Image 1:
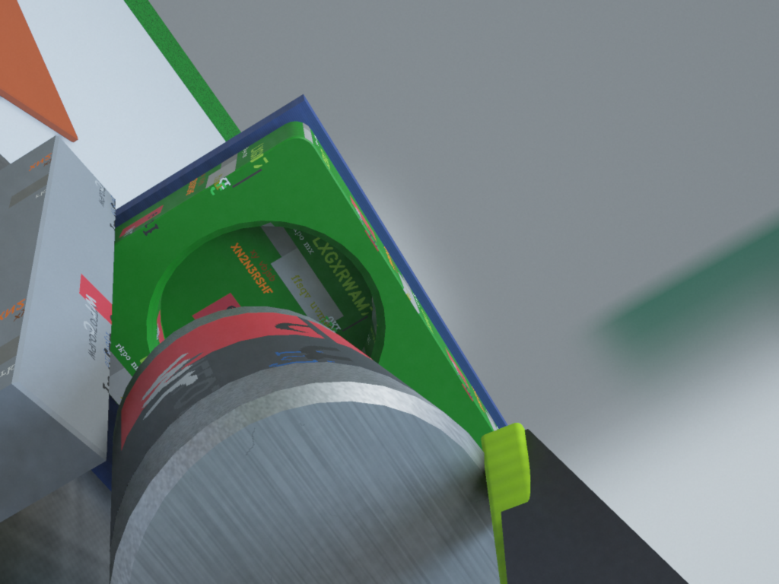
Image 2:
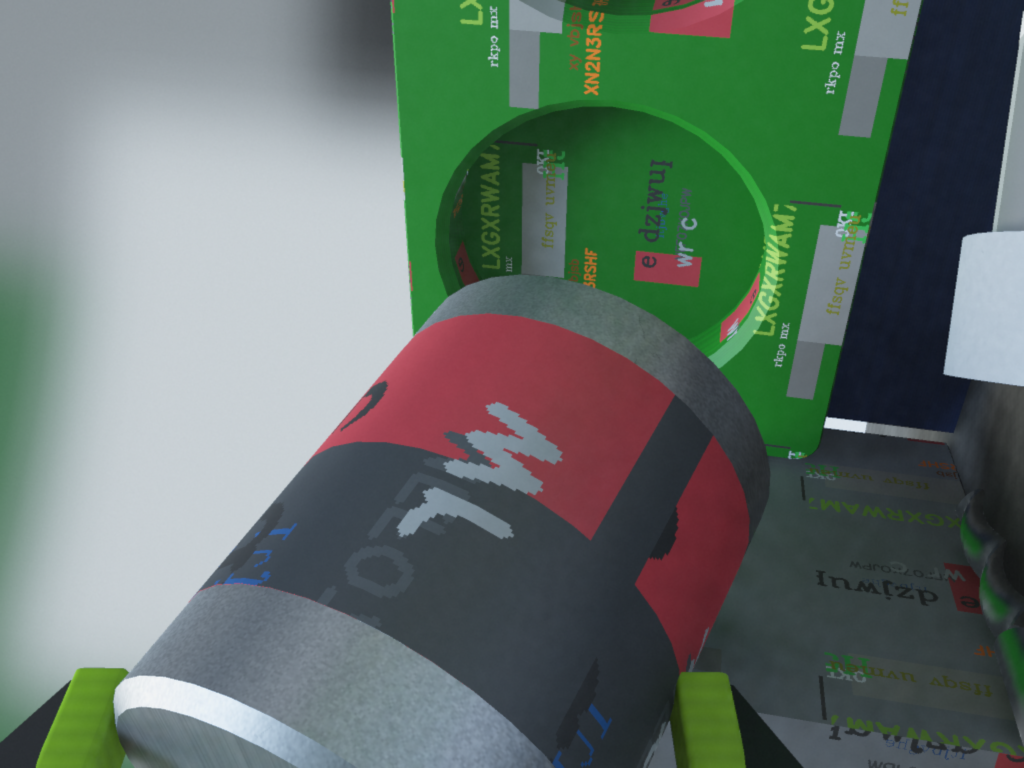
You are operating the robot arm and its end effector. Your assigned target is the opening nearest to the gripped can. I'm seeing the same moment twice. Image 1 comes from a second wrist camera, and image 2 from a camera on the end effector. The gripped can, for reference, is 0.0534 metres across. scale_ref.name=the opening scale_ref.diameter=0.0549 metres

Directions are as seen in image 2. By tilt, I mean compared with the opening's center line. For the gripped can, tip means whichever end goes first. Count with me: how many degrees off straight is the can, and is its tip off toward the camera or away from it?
10 degrees, toward the camera.

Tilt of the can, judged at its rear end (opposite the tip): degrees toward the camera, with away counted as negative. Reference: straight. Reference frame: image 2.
-10°

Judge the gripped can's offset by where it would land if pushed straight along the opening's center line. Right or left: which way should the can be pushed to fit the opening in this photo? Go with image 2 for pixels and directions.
It should be pushed to the left.

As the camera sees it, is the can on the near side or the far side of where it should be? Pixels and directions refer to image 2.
the near side

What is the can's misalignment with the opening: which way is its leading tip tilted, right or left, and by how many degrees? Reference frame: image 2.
Right, 15 degrees

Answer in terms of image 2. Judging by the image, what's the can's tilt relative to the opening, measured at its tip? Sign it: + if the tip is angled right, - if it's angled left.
15°
